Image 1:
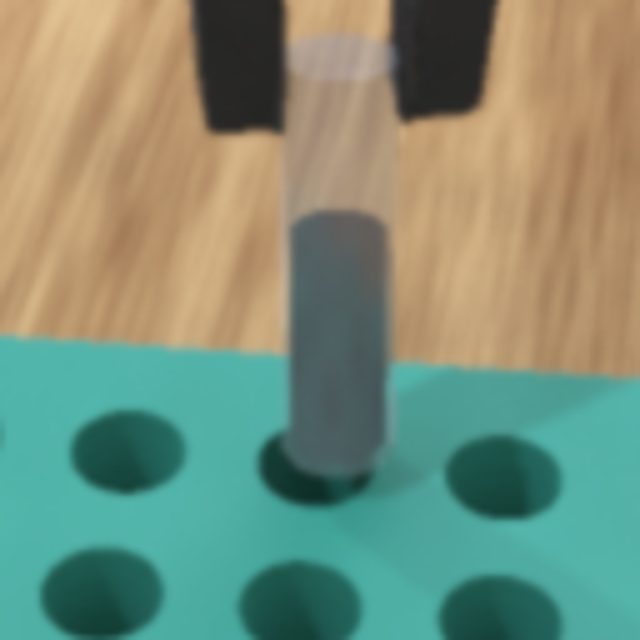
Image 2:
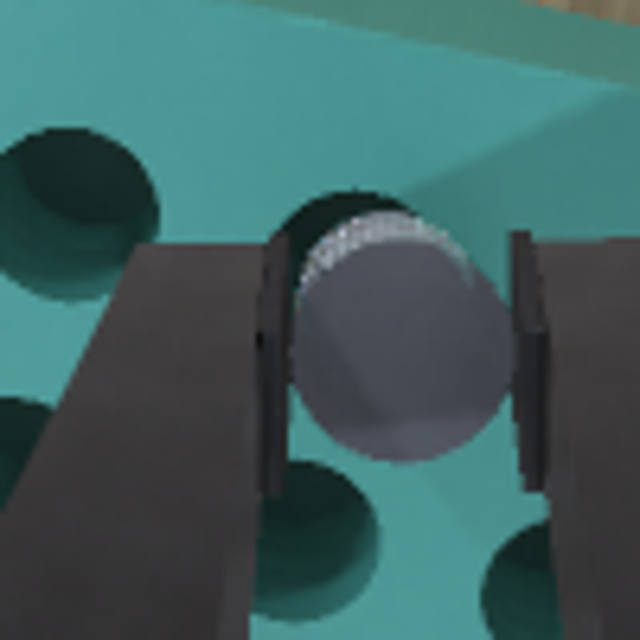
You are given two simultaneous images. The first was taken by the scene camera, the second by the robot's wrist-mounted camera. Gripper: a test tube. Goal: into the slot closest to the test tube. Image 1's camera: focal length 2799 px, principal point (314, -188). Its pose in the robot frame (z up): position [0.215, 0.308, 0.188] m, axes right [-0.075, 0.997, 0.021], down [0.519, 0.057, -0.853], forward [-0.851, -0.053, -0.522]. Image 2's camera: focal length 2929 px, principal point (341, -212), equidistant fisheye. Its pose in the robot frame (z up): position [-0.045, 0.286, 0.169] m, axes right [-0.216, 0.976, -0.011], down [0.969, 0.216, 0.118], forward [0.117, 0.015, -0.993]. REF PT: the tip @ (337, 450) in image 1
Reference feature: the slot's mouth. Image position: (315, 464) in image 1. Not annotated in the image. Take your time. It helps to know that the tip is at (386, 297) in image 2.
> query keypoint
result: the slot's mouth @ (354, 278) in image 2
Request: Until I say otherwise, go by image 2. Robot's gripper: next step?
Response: Tilt the test tube's back end 13.1° away from the viewer, pivoting on its tip. Move the test tube 2 mm to the left and 1 mm toward the viewer. Then slide it straight in.
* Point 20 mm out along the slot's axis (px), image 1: (319, 314)
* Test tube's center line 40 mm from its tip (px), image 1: (339, 85)
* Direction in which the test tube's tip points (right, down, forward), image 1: [0.00, 0.95, 0.32]
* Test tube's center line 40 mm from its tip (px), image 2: (400, 346)
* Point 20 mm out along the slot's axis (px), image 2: (351, 373)
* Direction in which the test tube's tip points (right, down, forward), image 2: [0.00, 0.11, 0.99]
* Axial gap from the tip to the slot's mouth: 2 mm
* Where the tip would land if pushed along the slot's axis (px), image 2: (386, 287)
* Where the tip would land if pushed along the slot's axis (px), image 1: (337, 466)

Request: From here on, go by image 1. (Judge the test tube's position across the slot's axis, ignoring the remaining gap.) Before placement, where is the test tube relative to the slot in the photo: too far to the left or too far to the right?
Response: It's too far to the right.
